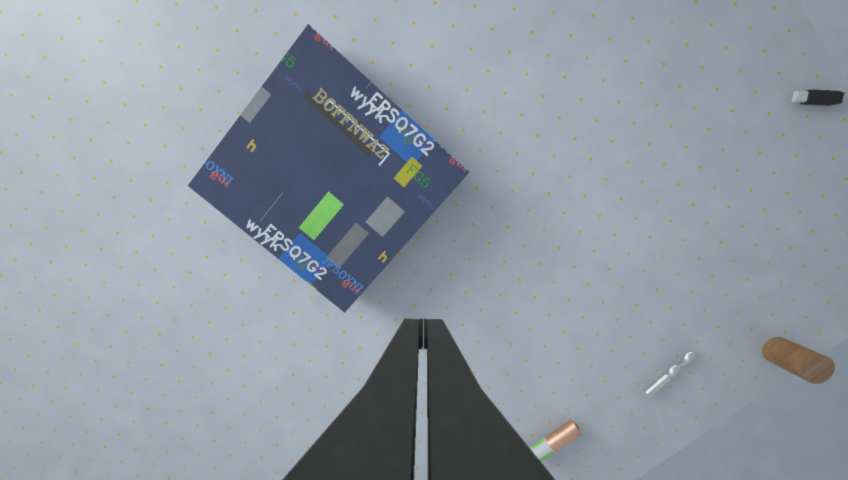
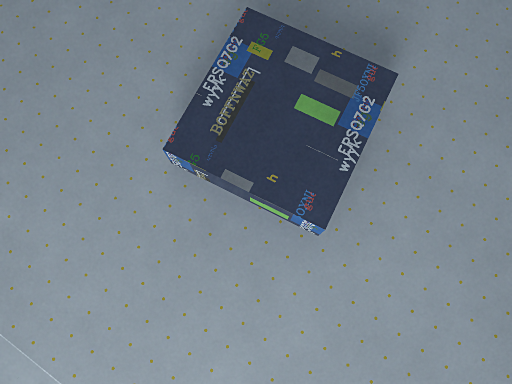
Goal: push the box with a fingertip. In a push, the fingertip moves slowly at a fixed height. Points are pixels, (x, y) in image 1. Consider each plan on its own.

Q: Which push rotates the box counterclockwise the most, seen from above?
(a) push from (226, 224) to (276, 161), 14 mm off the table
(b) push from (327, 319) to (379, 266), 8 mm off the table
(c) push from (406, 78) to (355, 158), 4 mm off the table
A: (b)

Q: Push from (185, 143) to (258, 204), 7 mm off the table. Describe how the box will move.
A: It slides, and turns counterclockwise by about 20° (seen from above).

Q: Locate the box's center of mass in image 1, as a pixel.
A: (334, 179)

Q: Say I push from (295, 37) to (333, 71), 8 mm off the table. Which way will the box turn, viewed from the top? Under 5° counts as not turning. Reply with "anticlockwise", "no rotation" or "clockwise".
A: clockwise

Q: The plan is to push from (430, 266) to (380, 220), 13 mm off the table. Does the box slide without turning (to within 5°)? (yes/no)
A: yes

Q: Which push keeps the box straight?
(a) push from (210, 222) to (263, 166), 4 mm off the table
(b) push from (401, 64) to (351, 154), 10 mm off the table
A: (b)

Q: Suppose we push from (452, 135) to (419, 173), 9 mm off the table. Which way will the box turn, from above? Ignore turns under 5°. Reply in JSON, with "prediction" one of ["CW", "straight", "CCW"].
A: {"prediction": "CW"}

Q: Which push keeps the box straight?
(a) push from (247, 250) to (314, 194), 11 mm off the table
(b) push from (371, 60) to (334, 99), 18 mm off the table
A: (a)

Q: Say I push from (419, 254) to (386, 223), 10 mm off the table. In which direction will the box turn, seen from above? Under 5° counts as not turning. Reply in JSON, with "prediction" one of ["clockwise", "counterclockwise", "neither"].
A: {"prediction": "neither"}

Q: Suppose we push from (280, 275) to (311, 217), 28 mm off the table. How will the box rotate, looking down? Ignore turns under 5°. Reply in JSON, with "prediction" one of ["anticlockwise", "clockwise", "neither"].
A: {"prediction": "neither"}
